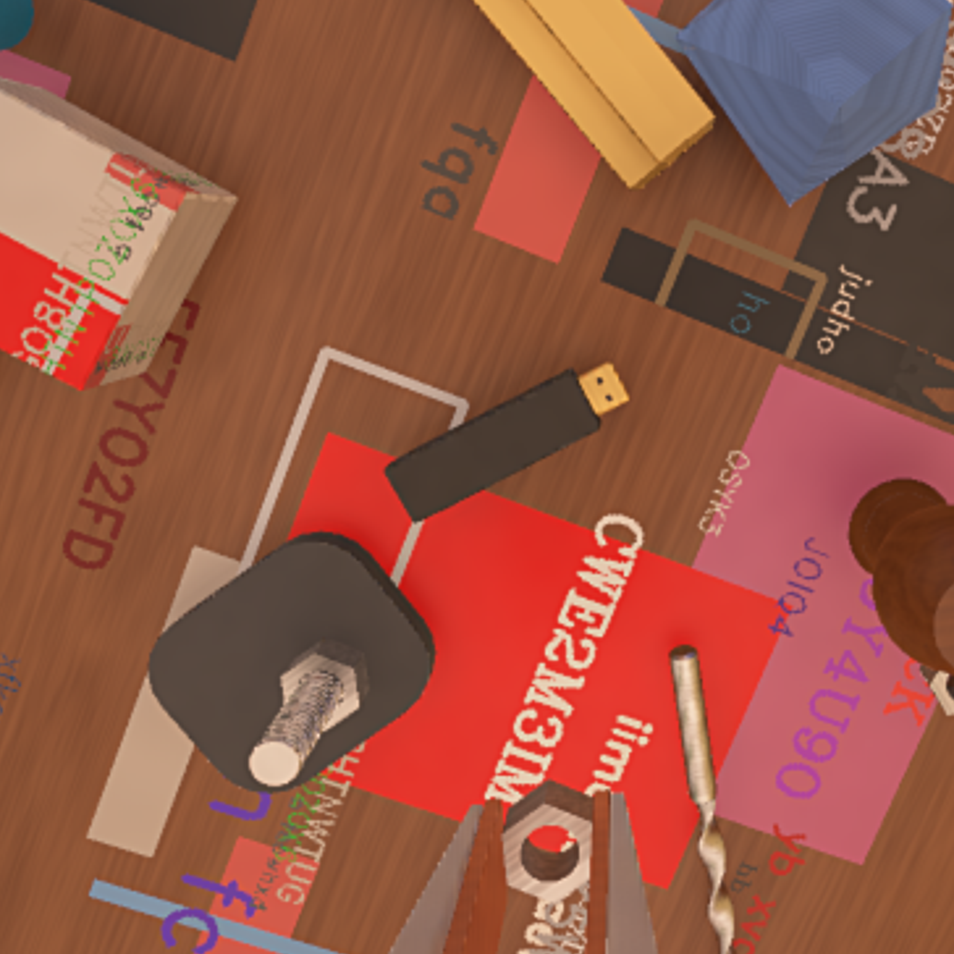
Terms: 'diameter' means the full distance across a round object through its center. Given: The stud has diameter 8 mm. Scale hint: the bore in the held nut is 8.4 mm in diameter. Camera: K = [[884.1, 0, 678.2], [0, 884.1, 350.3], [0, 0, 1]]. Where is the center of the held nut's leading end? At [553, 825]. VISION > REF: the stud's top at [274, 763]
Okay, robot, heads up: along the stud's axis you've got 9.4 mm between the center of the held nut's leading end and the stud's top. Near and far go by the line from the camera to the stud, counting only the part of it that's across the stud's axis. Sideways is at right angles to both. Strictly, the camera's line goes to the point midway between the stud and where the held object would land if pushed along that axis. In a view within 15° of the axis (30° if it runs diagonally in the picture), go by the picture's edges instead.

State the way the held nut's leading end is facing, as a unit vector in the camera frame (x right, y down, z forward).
[-0.06, -0.06, 1.00]
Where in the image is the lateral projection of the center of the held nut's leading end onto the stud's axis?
[249, 802]
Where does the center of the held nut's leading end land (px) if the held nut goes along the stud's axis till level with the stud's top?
[557, 786]
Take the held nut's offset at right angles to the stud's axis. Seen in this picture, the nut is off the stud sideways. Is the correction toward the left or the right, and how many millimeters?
Toward the left, 42.9 mm
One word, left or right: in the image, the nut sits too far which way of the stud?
right
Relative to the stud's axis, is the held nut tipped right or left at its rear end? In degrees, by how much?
Left, 2°
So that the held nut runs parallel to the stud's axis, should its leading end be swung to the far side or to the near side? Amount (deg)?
Near side, 4°
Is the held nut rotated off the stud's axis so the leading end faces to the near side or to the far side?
Far side
